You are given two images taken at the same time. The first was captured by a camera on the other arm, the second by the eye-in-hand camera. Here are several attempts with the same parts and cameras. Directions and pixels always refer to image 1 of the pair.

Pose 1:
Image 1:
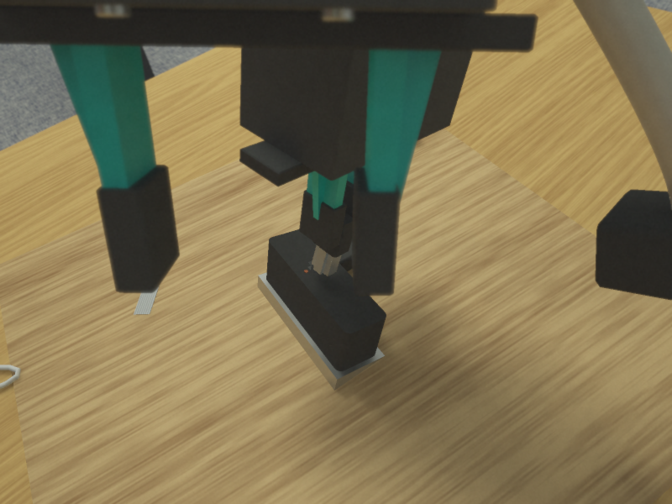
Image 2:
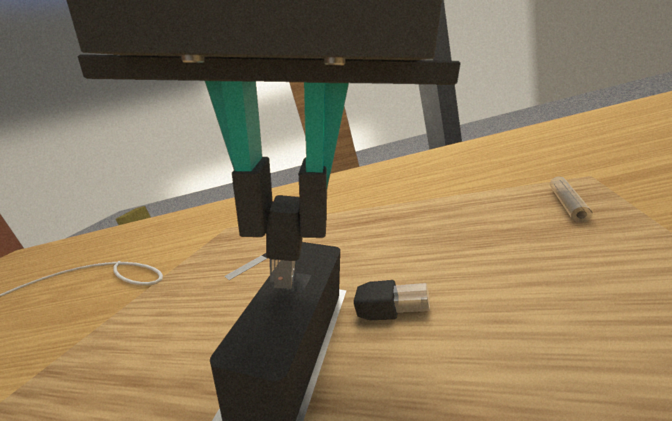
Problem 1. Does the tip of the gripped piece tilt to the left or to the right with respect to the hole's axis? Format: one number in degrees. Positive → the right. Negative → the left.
-5
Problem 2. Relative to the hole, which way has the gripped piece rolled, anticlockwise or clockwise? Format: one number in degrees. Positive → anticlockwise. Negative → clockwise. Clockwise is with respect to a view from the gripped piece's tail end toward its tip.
14
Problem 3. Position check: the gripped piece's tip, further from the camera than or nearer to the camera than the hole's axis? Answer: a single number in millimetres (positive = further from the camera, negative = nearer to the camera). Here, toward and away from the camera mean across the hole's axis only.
-8
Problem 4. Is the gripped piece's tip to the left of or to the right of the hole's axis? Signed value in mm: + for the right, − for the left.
2
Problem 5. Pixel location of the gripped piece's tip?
(323, 268)
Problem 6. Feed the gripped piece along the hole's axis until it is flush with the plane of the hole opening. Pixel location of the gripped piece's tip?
(322, 277)
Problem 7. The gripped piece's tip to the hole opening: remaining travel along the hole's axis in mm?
7 mm

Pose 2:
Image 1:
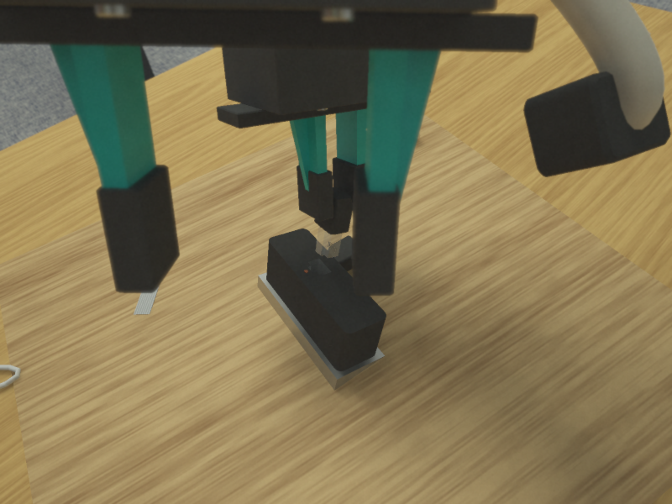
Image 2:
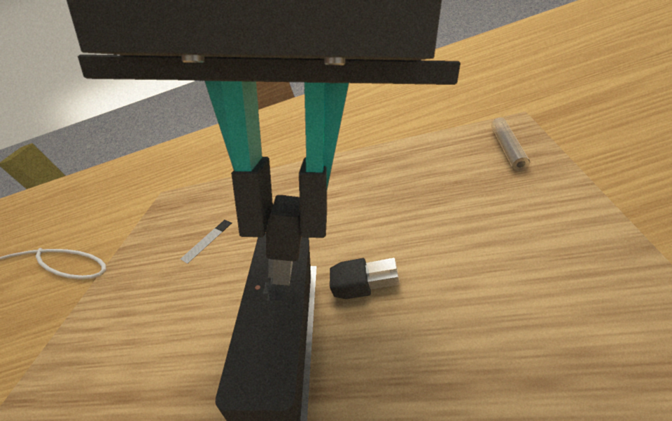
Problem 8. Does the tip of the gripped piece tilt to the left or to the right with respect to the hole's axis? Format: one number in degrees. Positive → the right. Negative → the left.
-1
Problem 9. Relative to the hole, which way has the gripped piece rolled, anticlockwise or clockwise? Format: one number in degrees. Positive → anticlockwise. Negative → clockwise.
0
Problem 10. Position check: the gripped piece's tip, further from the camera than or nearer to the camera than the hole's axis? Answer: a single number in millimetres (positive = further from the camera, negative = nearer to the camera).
2
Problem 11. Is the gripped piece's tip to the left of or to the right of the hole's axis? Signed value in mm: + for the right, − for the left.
2
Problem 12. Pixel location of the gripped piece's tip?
(326, 252)
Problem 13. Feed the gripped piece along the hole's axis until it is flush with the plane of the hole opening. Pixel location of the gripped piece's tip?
(324, 265)
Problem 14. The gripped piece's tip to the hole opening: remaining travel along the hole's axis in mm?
9 mm

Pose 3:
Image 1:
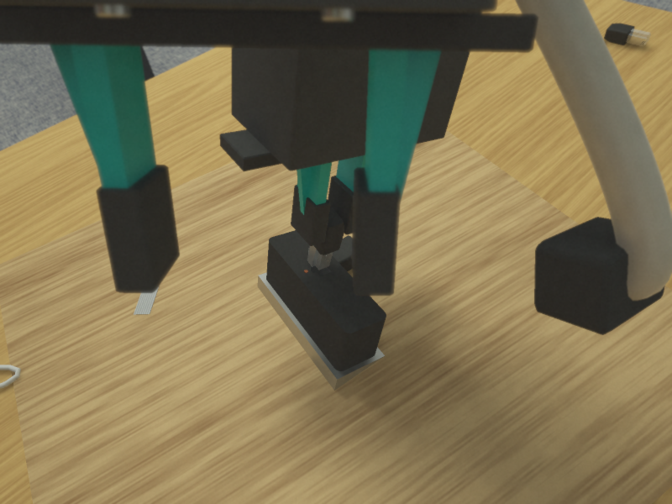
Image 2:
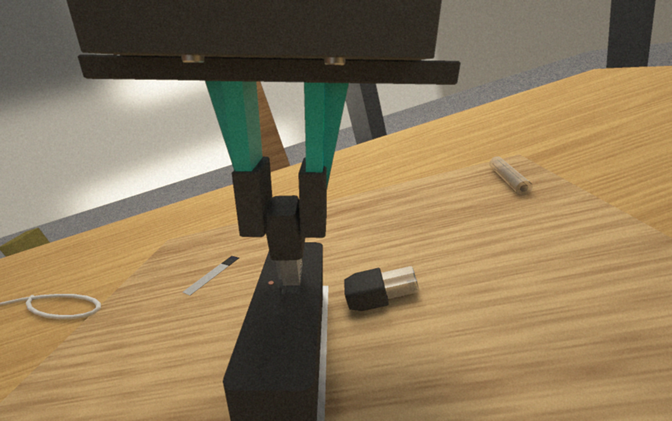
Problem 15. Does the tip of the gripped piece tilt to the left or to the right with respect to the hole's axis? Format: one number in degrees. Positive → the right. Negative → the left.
-3
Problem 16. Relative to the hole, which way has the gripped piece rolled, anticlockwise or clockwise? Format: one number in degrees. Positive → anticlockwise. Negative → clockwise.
0
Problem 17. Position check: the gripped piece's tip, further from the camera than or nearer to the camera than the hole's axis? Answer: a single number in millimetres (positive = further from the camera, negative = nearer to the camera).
2
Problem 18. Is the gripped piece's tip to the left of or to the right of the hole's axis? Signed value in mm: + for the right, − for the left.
-1
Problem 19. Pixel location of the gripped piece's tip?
(318, 260)
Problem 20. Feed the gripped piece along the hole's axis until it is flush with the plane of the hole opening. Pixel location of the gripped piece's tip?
(317, 264)
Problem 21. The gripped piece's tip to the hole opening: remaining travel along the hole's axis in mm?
3 mm

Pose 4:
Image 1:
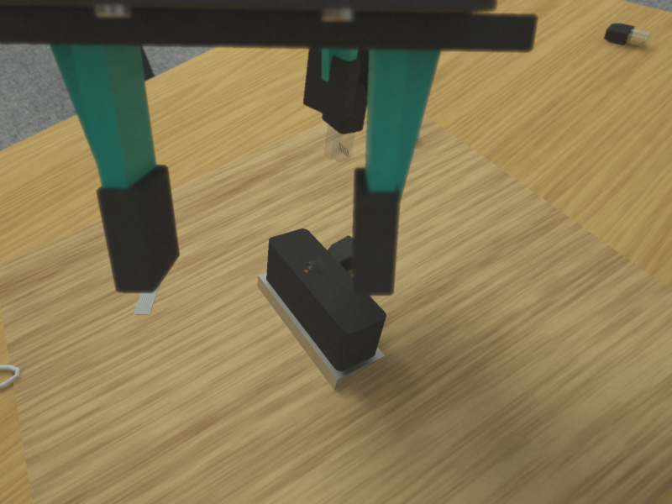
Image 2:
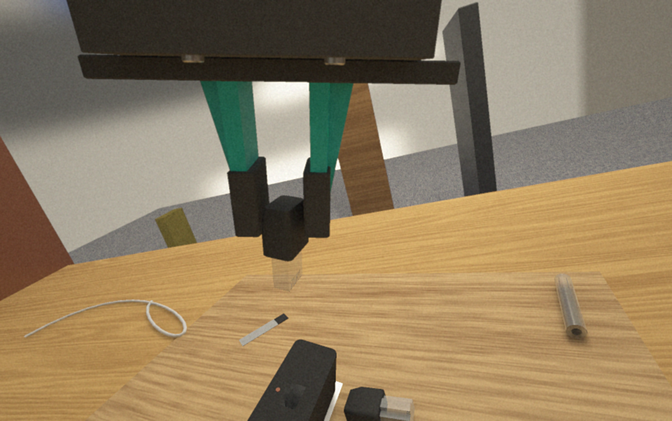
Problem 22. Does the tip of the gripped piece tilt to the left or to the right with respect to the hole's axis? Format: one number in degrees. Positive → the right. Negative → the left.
0
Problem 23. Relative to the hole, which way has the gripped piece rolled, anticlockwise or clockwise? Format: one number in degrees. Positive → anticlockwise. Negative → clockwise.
0
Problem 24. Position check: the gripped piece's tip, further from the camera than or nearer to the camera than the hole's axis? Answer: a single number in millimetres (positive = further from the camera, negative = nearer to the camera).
0
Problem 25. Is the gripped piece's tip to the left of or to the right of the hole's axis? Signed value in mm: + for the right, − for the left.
0
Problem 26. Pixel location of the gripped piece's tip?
(337, 155)
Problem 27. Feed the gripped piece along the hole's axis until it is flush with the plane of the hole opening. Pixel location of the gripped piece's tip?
(319, 266)
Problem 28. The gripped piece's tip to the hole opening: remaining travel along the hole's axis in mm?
67 mm

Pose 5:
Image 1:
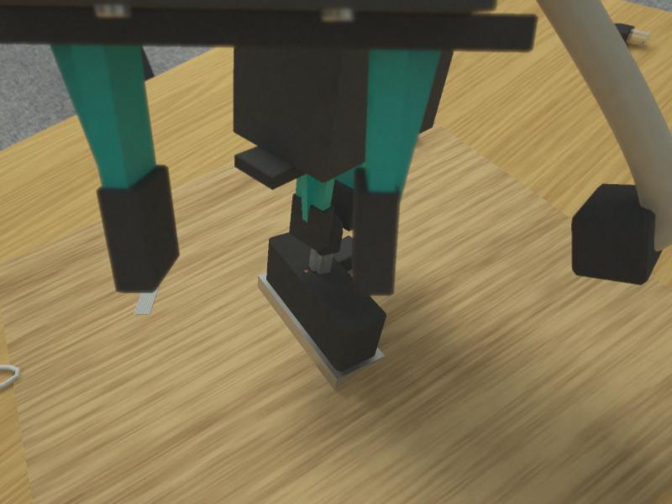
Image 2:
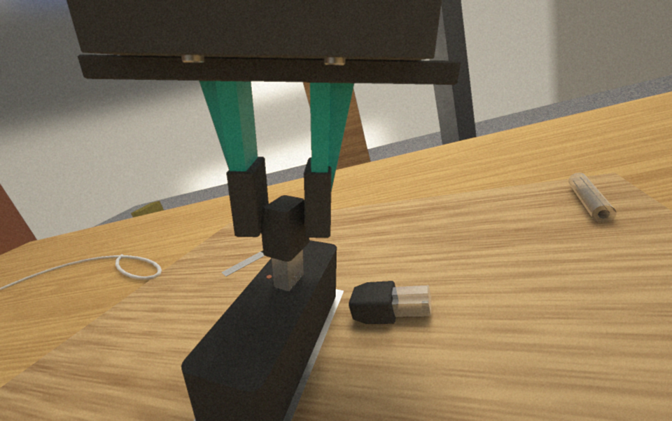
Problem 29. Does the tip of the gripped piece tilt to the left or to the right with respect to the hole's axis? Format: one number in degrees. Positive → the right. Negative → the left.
0
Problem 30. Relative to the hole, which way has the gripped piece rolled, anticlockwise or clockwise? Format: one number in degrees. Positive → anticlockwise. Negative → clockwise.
-7
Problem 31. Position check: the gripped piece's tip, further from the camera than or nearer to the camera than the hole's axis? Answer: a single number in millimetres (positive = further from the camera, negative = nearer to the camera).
0
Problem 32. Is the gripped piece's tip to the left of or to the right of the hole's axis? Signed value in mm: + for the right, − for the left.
0
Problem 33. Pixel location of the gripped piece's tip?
(319, 266)
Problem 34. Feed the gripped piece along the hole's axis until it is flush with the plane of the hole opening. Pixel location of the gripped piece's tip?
(319, 266)
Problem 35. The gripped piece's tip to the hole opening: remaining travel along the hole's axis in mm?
0 mm

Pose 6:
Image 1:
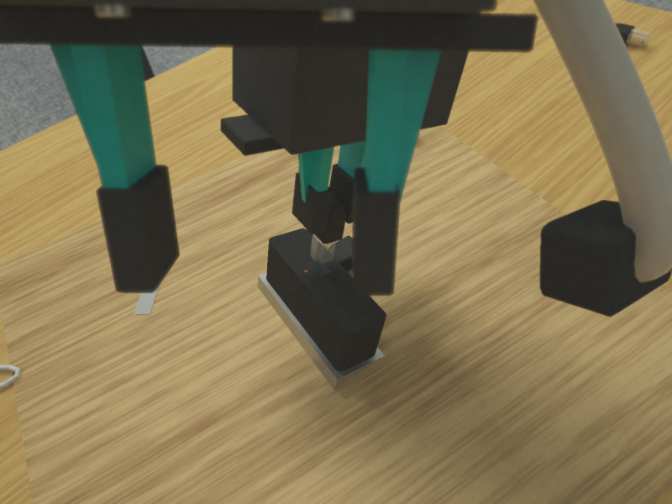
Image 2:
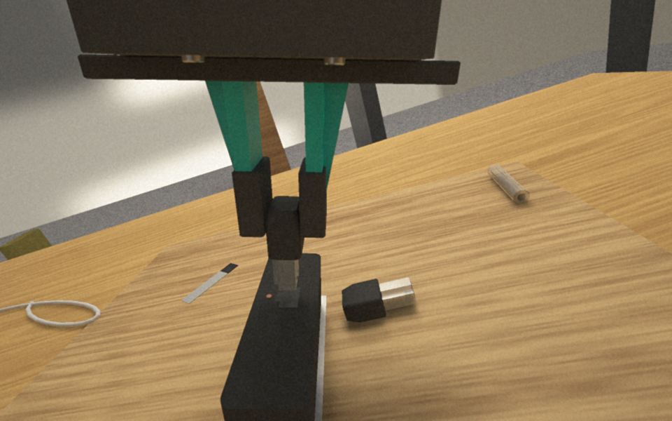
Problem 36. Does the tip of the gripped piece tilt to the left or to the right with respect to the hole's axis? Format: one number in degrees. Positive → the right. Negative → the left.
0
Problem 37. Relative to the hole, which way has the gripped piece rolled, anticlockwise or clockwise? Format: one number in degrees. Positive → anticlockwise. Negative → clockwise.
0
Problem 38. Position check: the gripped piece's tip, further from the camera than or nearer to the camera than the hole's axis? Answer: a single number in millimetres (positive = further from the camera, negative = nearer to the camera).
0
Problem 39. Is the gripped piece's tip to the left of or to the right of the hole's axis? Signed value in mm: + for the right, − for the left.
0
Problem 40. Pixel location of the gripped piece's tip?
(321, 255)
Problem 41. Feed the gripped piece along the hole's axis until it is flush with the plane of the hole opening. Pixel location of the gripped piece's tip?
(319, 266)
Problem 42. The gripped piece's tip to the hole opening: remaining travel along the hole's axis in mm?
8 mm
